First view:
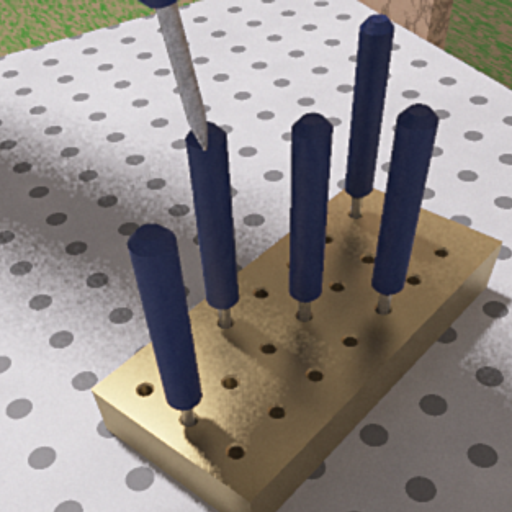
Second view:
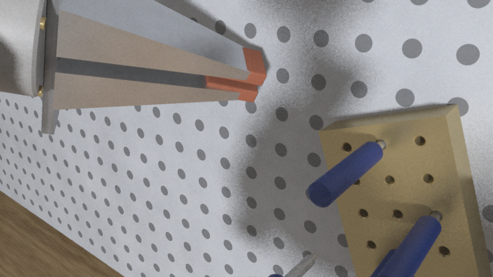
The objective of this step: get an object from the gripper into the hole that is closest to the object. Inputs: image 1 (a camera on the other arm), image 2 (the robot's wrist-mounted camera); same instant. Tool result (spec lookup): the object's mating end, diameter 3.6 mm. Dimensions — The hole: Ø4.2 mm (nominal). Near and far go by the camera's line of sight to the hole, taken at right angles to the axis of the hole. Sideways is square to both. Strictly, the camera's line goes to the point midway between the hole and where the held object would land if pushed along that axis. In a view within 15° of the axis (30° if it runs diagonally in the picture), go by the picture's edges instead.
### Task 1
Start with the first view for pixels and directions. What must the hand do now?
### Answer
Swing the object's tail end 9° to the right, pivoting on its tip. Then guide it straight in.
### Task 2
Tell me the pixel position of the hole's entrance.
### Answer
x=230, y=381
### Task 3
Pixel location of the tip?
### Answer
x=205, y=149
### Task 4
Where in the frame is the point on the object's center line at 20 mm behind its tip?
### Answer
x=171, y=24
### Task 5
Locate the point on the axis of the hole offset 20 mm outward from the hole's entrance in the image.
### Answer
x=224, y=326
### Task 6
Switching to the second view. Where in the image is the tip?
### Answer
x=317, y=253
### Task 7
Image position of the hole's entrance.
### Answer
x=389, y=180
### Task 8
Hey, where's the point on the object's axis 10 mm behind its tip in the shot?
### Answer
x=303, y=266
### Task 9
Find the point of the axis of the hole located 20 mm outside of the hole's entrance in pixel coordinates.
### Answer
x=370, y=199
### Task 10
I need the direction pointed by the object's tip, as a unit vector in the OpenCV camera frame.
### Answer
[0.56, -0.19, 0.81]
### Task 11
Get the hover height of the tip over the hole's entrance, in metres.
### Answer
0.063 m
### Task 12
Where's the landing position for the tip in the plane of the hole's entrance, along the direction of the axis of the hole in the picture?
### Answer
x=389, y=180
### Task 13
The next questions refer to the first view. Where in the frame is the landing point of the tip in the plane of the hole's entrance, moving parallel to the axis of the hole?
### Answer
x=230, y=381
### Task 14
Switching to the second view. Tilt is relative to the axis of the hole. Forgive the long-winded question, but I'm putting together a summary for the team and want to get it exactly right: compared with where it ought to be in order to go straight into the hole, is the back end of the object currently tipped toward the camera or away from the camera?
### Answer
Toward
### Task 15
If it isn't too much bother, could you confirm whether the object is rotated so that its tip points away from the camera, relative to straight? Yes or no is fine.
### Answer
Yes
